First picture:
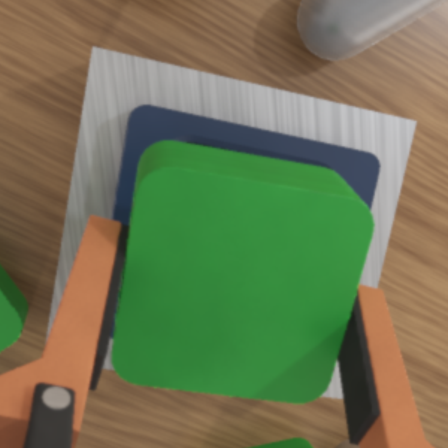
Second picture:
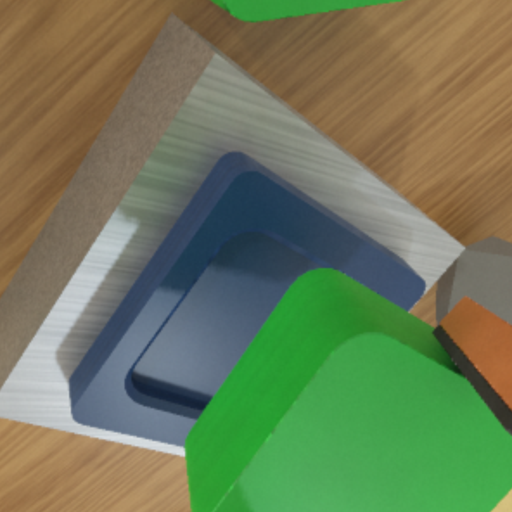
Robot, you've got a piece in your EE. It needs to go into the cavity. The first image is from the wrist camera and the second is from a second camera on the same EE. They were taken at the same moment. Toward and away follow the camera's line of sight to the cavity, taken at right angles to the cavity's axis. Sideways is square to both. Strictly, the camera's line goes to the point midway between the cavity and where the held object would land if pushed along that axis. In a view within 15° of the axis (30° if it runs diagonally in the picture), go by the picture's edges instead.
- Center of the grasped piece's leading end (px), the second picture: (337, 407)
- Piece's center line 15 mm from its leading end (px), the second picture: (360, 451)
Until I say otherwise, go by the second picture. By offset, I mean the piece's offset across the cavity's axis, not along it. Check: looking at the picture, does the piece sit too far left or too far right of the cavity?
Too far right
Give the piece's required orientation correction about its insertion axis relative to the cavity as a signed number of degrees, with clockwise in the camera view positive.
2°
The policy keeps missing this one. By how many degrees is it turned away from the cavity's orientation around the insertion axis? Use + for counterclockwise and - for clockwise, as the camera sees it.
2°
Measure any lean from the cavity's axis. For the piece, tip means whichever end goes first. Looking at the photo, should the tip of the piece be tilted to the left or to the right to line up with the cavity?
To the left.
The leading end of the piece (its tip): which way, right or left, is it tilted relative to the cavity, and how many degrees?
Right, 3°
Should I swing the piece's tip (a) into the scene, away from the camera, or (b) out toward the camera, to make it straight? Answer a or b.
b
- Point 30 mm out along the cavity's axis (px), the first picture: (262, 259)
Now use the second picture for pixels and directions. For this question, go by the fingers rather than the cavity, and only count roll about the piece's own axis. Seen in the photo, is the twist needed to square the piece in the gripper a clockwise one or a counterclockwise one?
It's a clockwise twist.
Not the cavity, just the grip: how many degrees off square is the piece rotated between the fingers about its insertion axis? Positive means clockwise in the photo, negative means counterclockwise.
-6°
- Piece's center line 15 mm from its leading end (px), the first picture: (235, 276)
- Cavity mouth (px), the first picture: (239, 243)
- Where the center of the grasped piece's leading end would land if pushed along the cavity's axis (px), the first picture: (208, 236)
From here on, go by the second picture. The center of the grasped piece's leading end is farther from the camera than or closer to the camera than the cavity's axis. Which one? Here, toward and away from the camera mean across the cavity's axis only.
Closer
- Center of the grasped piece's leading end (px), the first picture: (229, 253)
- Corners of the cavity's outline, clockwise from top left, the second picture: (243, 224), (388, 306), (276, 435), (120, 393)
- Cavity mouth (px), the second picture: (262, 347)
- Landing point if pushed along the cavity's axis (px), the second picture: (285, 320)
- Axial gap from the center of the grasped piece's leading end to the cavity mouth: 32.7 mm
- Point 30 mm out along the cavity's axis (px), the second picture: (305, 428)
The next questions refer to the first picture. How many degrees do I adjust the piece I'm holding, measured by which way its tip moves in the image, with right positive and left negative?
-6°
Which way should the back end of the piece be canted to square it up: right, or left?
It should be canted right.
